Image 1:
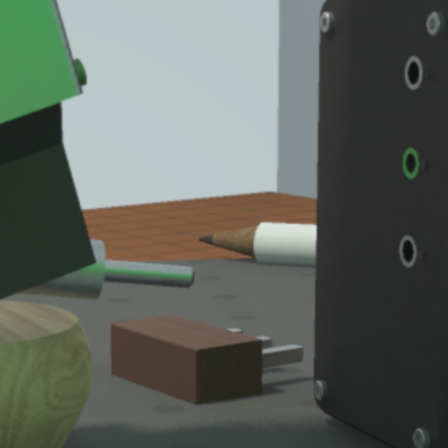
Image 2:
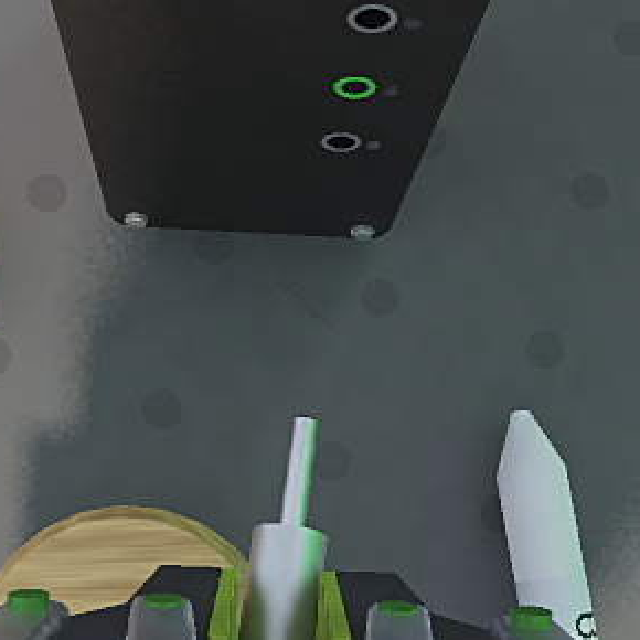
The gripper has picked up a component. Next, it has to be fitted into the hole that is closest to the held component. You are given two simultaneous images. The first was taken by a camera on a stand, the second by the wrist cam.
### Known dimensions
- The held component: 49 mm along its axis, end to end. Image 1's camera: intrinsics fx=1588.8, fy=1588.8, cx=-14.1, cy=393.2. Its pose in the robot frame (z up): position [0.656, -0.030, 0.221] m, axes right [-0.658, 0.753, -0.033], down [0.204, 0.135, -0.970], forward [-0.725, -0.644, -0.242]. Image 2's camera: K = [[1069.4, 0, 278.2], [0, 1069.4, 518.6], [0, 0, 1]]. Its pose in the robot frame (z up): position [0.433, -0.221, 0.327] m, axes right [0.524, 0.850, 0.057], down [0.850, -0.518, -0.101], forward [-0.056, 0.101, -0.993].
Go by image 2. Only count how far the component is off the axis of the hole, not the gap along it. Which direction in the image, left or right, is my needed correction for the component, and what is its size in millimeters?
Right, 4.1 mm

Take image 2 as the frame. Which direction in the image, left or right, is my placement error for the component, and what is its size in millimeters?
Left, 4.1 mm

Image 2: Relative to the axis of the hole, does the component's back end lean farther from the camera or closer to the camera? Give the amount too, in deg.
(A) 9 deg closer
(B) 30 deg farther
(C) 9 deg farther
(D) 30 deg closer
A

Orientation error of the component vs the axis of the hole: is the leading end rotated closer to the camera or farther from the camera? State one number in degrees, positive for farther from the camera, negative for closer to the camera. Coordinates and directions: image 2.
9

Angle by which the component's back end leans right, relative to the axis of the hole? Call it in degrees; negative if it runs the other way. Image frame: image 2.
-5

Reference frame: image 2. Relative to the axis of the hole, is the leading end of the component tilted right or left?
Right

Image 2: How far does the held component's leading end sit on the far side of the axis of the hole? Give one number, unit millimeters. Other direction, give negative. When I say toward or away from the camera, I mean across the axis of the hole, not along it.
2.1

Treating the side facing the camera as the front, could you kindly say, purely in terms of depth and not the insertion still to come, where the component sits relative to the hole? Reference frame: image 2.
Behind it

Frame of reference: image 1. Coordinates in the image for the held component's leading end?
[192, 277]

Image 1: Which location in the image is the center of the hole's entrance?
[408, 251]

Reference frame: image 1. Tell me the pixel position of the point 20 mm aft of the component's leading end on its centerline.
[87, 269]

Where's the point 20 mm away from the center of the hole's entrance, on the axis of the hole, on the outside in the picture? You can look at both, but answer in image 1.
[311, 258]

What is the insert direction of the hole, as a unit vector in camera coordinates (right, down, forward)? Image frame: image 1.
[0.96, -0.09, 0.25]

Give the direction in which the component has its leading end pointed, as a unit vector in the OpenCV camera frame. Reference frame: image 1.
[0.98, 0.06, 0.18]

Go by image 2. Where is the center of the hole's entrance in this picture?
[341, 142]

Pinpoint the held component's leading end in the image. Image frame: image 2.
[306, 418]

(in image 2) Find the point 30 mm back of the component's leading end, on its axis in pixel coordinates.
[279, 615]

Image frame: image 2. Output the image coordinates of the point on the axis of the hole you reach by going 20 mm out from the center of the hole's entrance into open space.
[337, 269]

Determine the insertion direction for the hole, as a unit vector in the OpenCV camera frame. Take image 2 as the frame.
[0.03, -0.99, 0.10]

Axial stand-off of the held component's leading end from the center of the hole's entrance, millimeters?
42.3 mm

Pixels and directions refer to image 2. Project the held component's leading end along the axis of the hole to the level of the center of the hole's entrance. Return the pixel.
[314, 147]

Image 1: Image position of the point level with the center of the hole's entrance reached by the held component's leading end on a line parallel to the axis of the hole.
[397, 260]
